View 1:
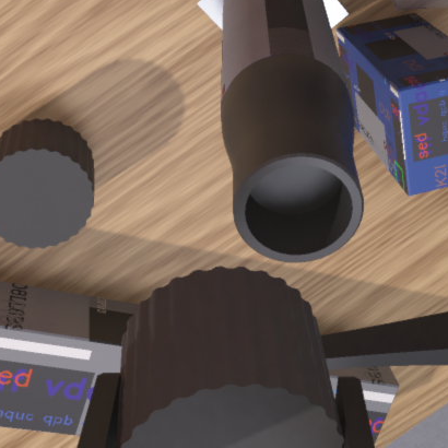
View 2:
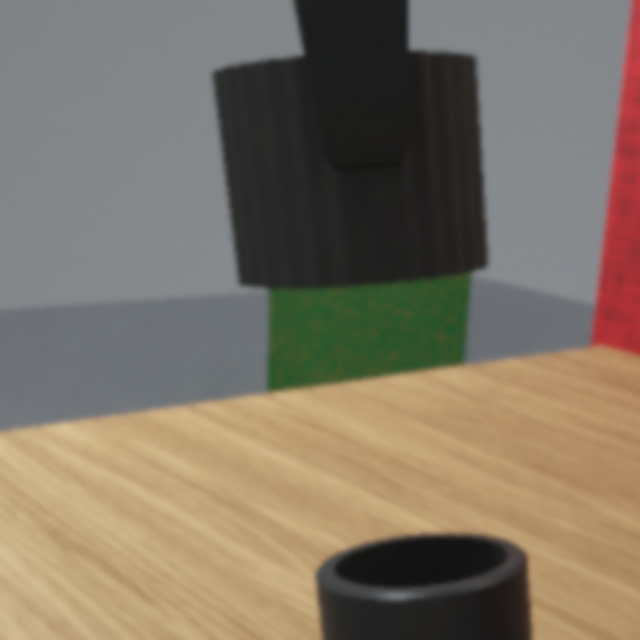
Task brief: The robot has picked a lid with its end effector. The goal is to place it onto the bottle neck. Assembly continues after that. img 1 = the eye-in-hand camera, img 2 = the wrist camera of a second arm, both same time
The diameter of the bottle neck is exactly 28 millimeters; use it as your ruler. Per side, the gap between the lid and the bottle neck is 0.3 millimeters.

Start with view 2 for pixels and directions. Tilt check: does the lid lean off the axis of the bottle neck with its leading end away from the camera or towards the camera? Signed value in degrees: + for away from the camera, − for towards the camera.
+4

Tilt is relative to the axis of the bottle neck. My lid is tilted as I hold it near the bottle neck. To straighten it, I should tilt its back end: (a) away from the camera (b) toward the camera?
a

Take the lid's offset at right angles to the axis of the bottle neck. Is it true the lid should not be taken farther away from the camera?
Yes

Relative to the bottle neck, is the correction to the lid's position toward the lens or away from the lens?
Toward the lens

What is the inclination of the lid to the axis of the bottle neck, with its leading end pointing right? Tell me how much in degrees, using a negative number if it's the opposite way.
0

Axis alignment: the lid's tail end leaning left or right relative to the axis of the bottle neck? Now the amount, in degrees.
0°

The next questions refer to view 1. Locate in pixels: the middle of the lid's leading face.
(222, 344)

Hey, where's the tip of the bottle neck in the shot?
(299, 211)

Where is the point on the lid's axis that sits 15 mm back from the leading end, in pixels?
(227, 410)

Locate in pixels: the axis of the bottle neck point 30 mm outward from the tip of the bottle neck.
(310, 304)

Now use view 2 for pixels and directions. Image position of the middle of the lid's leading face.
(364, 273)

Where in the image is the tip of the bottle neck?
(421, 560)

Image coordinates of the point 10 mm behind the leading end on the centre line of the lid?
(357, 198)

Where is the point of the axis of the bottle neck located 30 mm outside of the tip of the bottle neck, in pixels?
(401, 330)

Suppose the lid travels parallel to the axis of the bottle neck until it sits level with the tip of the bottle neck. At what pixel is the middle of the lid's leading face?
(388, 532)

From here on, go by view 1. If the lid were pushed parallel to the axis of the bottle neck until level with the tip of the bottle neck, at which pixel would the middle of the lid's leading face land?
(223, 223)

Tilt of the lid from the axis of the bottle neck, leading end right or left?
Left

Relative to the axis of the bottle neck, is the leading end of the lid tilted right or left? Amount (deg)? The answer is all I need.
Left, 4°
